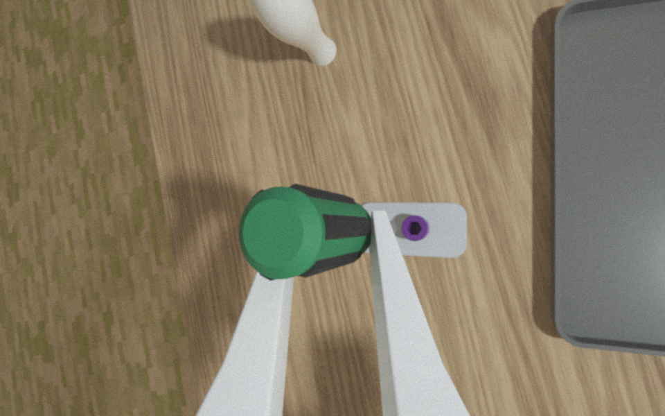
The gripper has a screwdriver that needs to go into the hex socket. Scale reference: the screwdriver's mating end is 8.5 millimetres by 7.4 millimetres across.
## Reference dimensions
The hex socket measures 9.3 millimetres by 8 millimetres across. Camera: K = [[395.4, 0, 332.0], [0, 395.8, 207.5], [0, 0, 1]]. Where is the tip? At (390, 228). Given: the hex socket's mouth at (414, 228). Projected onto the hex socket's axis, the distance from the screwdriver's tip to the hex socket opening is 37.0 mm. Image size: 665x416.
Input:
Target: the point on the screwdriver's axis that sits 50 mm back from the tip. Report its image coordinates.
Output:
(365, 229)
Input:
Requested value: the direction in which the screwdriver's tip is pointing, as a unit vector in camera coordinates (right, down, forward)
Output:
[0.33, 0.04, 0.94]
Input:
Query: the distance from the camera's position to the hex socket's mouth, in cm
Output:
24.4 cm
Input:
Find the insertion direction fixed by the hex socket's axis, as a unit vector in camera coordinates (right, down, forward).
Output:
[0.33, 0.03, 0.94]
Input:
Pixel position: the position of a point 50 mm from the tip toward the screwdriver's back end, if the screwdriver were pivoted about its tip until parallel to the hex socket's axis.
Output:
(365, 230)
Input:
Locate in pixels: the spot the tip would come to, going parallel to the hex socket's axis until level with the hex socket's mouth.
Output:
(402, 227)
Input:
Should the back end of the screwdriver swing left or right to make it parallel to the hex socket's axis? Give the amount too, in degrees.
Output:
0°
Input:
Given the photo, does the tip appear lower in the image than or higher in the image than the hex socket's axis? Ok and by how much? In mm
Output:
higher, 1 mm
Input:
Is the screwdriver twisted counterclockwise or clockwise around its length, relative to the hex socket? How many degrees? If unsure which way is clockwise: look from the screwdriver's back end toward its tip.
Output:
counterclockwise, 1°
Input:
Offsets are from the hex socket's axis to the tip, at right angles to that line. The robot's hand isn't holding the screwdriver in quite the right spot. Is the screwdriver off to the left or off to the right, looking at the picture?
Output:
It's off to the left.
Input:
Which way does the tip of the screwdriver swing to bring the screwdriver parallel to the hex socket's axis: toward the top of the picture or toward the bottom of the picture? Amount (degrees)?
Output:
0°
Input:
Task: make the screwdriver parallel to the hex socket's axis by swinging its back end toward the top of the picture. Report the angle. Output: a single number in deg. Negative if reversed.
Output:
0
